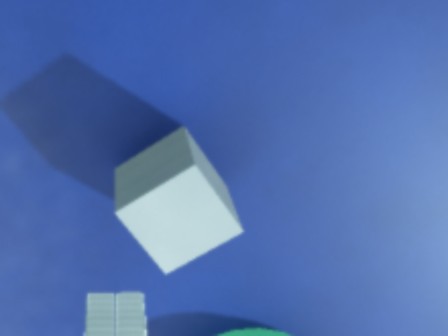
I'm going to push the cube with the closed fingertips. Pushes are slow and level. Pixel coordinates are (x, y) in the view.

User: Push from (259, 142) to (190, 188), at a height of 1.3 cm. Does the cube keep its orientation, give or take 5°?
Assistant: Yes.
